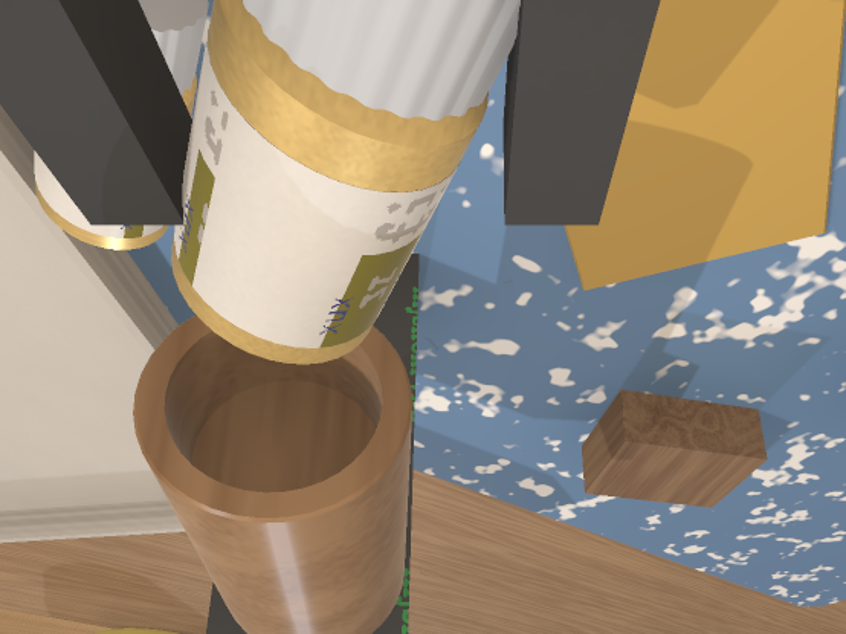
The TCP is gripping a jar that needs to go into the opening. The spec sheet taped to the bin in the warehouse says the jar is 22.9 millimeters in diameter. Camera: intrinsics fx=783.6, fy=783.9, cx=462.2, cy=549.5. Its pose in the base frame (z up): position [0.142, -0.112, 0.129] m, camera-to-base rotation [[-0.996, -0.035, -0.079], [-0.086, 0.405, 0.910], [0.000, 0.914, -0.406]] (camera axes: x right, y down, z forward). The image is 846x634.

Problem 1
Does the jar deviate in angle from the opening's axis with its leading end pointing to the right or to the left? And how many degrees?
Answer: left, 20 degrees
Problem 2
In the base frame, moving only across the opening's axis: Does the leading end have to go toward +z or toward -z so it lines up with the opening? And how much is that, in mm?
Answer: +z, 9.6 mm
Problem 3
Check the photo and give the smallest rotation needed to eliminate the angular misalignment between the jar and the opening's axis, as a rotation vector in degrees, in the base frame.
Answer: [-1, 0, 20]
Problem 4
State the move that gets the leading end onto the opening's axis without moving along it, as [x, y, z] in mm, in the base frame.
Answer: [0.1, 0.0, 9.6]
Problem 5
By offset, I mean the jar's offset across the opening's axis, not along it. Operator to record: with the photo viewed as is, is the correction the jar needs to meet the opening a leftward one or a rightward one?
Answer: Leftward
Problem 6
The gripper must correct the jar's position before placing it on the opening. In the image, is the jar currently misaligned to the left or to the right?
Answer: To the right
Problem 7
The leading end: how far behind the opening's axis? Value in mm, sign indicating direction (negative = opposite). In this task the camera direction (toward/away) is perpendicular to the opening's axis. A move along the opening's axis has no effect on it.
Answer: 9.2
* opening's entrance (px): (275, 398)
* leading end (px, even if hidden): (275, 289)
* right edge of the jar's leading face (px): (352, 296)
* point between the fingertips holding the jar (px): (348, 180)
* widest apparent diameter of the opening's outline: 218 px
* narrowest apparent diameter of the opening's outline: 178 px
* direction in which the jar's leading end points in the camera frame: [-0.42, 0.38, 0.82]
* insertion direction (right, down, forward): [-0.09, 0.40, 0.91]
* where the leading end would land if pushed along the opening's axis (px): (283, 333)
